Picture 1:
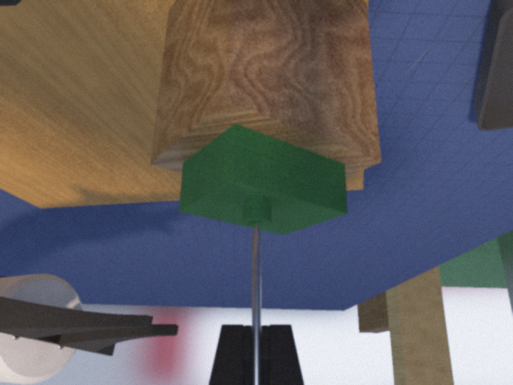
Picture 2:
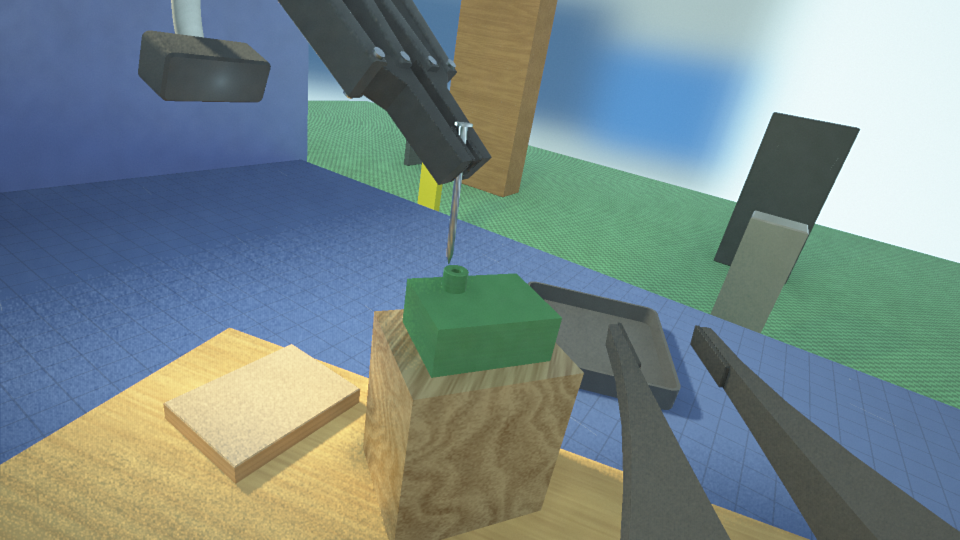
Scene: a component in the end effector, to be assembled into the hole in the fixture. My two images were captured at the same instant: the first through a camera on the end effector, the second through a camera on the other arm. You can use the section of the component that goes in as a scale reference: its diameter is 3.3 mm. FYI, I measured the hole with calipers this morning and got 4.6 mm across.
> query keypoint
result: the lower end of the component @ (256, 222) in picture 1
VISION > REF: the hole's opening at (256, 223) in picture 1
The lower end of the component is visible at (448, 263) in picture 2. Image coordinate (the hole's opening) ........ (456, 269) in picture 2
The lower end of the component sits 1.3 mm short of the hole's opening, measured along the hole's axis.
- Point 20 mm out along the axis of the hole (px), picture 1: (255, 274)
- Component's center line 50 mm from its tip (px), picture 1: (256, 366)
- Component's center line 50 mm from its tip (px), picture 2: (460, 151)
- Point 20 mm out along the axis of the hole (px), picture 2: (463, 228)
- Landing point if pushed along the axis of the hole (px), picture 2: (448, 266)
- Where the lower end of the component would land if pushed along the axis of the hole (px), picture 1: (256, 219)

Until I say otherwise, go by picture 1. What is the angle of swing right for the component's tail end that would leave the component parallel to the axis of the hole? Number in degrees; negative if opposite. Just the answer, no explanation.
-1

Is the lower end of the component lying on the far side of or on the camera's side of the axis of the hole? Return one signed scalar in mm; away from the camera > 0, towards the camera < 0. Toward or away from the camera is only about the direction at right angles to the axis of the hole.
-4.4

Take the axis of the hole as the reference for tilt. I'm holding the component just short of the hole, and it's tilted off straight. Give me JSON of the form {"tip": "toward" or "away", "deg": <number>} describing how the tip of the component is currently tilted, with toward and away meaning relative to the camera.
{"tip": "away", "deg": 3}

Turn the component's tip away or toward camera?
toward

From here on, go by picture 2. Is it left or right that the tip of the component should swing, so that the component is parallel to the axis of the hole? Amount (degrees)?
Left, 2°

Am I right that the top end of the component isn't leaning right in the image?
Yes
